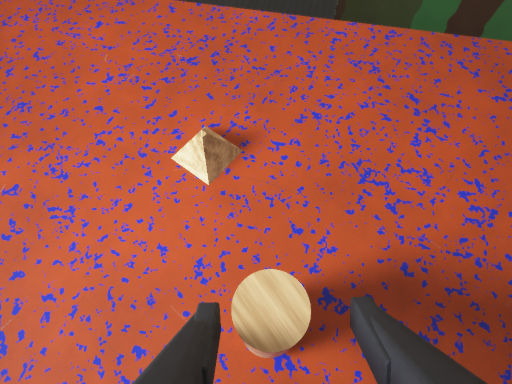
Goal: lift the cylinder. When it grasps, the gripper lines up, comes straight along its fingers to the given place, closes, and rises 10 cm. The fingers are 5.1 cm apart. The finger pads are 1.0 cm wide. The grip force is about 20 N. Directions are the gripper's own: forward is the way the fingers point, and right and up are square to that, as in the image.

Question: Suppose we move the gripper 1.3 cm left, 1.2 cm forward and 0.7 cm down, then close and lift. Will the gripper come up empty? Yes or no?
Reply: No

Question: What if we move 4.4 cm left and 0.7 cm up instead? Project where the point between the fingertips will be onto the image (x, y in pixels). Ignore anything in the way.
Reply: (172, 302)

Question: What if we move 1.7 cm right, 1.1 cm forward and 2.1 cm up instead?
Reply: (323, 251)

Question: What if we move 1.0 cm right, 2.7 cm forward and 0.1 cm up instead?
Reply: (300, 280)

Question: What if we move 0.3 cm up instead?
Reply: (284, 306)
